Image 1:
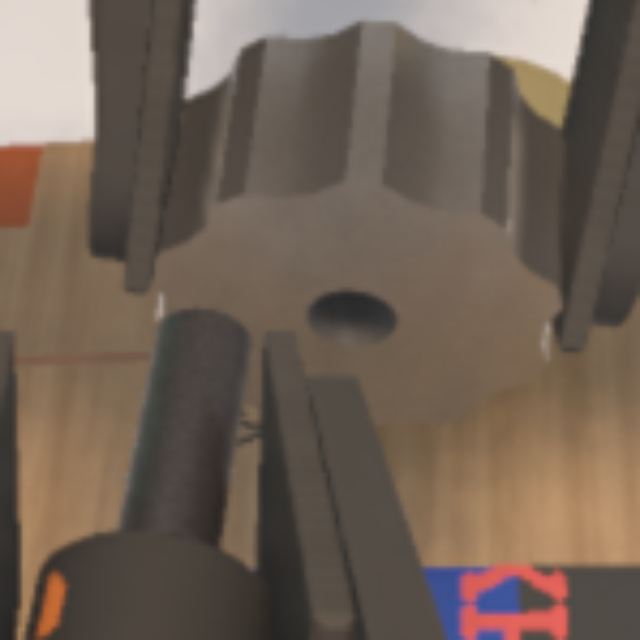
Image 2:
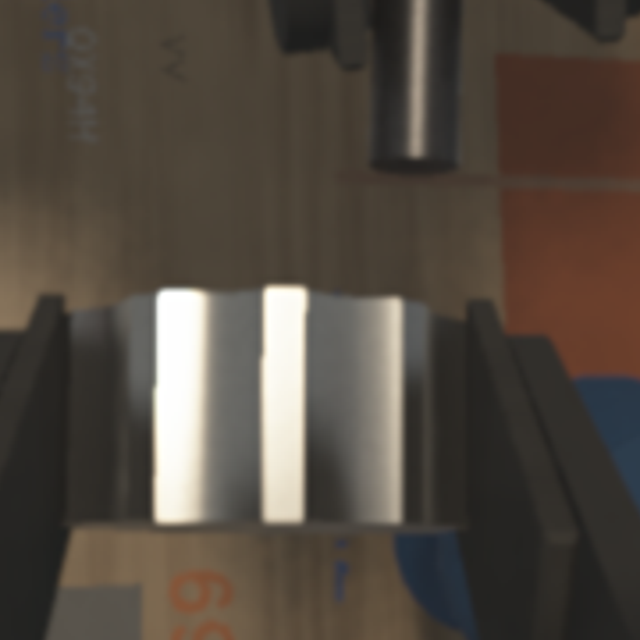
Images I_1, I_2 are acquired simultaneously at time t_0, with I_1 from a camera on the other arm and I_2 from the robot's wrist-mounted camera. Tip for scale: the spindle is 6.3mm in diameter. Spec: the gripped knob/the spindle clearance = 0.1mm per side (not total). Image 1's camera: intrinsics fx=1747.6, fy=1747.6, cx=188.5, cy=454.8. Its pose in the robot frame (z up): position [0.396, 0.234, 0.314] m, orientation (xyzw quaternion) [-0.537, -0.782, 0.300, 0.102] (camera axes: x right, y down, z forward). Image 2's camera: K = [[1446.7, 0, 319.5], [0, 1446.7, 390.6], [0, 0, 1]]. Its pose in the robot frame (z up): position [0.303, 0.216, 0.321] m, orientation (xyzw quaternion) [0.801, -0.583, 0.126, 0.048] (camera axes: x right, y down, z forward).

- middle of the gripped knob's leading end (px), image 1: [351, 318]
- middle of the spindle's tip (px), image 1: [204, 340]
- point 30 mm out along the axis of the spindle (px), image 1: [258, 38]
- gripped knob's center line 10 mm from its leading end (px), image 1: [362, 212]
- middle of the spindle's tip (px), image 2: [413, 166]
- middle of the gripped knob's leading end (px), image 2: [266, 329]
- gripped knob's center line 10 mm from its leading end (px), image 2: [264, 463]
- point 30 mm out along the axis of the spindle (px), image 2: [402, 602]
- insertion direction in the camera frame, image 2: [0.03, -1.00, 0.05]
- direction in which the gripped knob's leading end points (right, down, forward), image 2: [0.01, -0.99, 0.13]
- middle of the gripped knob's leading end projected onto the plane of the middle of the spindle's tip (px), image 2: [270, 184]
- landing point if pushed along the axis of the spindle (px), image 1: [337, 436]
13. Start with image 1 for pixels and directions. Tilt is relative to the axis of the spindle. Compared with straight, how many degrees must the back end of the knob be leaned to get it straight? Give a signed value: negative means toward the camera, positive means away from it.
+5°
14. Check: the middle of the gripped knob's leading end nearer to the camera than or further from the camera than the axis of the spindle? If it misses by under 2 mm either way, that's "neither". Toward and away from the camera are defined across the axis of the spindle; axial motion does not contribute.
further
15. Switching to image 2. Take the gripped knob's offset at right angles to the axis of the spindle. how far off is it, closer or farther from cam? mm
farther, 7.7 mm
